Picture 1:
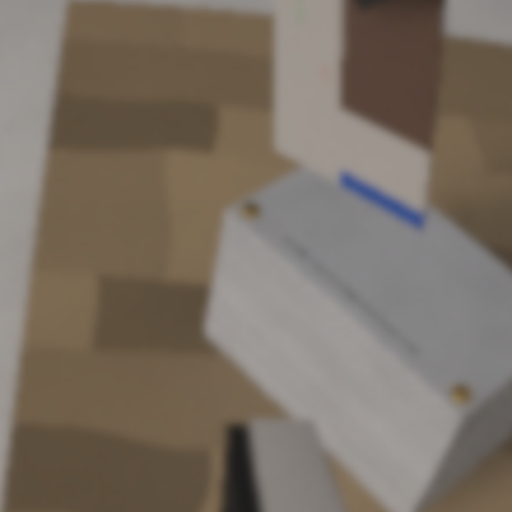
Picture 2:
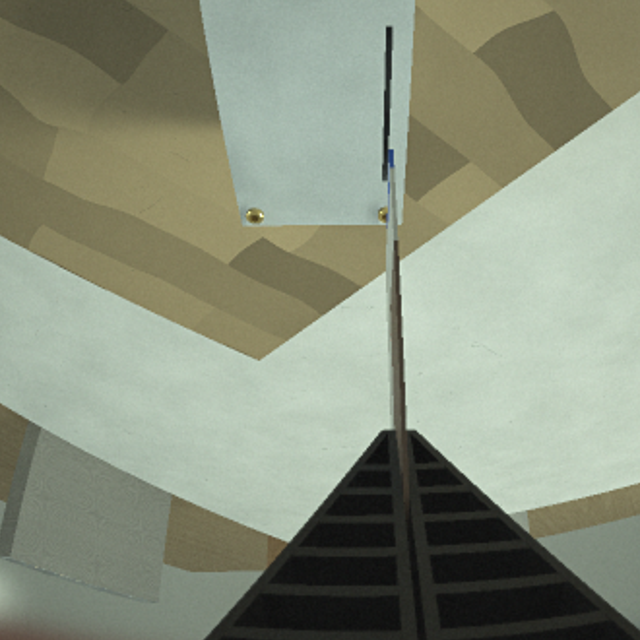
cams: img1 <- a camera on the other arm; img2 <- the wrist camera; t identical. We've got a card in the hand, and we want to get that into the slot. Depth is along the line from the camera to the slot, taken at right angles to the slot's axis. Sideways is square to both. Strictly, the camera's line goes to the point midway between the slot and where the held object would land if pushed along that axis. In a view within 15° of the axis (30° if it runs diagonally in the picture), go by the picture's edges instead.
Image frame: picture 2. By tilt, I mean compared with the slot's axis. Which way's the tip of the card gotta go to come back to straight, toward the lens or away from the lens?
Away
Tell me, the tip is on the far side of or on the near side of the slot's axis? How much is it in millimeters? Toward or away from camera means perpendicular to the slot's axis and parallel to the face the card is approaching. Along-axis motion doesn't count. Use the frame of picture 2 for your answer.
far side, 12 mm
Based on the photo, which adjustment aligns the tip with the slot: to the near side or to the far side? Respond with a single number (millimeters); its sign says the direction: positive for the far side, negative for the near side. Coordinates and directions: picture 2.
-12
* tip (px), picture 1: [345, 187]
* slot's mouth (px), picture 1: [350, 294]
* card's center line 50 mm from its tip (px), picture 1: [353, 26]
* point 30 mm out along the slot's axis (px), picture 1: [372, 223]
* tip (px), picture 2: [388, 217]
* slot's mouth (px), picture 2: [387, 110]
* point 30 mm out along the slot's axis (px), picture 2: [391, 172]
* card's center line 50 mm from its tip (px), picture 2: [396, 402]
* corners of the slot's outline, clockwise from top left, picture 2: [386, 27], [392, 27], [387, 179], [382, 179]
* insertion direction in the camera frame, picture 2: [-0.01, -0.77, 0.64]
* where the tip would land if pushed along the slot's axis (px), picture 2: [385, 142]
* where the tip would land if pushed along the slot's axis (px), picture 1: [323, 269]
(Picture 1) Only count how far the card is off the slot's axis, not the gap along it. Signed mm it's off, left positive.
10 mm
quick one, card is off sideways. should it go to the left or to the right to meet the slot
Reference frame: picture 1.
to the right
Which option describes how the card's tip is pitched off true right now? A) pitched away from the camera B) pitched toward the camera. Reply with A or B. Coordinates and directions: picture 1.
B
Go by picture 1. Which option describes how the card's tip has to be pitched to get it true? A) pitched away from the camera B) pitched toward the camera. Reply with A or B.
A
